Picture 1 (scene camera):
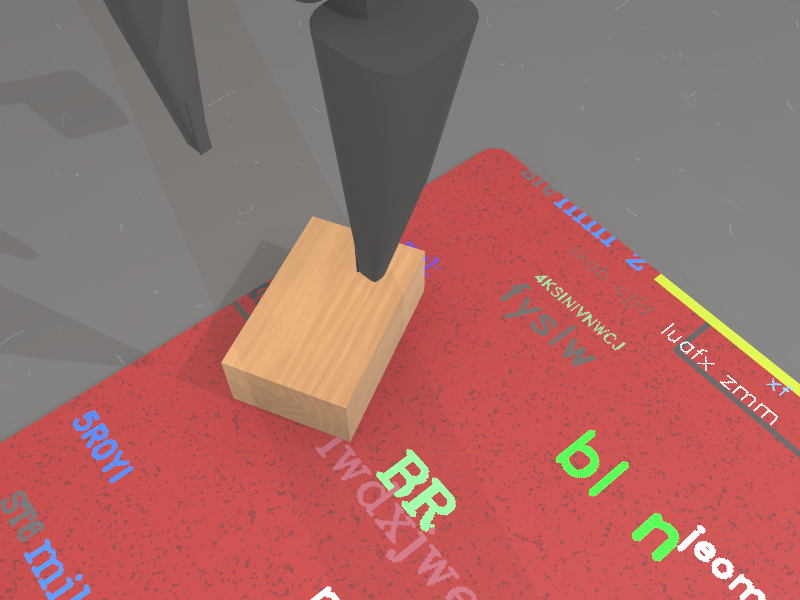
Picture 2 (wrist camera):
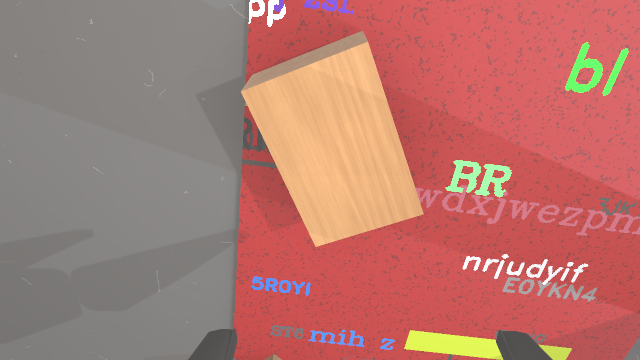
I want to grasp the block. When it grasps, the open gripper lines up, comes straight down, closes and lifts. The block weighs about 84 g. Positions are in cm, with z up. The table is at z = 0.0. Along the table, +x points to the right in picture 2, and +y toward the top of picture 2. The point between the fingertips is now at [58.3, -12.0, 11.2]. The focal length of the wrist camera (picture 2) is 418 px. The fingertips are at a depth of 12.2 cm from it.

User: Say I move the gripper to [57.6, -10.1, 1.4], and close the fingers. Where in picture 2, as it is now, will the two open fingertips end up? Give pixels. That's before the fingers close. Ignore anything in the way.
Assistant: [259, 143] and [418, 142]

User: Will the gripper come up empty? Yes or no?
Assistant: No
